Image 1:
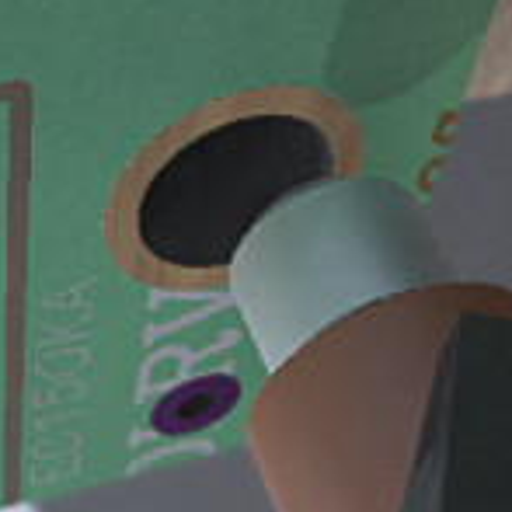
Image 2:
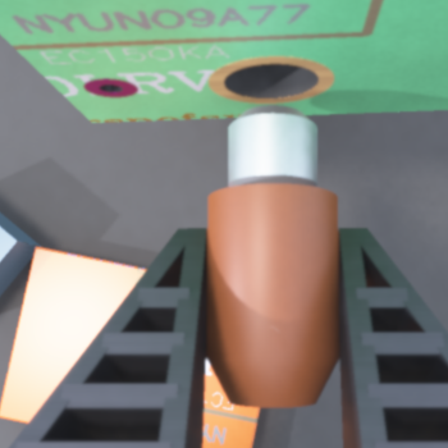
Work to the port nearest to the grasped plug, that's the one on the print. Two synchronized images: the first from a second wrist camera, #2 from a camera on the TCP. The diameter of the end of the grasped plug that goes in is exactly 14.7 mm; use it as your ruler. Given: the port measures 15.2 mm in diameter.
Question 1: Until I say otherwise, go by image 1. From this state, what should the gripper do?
Swing the grasped plug's back end 3 degrees right, pivoting on its tip. Move the grasped plug 3.8 mm left and 2.0 mm to the near side. Then push it straight in.
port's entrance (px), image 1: [237, 194]
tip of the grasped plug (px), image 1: [315, 226]
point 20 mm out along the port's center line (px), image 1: [358, 412]
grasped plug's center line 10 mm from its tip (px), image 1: [369, 336]
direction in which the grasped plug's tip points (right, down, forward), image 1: [-0.40, -0.84, 0.36]
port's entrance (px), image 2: [271, 82]
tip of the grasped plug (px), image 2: [272, 116]
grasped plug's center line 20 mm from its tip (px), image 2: [272, 235]
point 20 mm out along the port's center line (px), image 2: [275, 206]
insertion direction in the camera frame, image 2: [-0.03, -1.00, 0.05]
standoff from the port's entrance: 4.2 mm
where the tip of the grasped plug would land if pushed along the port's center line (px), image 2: [272, 91]
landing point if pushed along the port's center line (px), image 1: [291, 183]
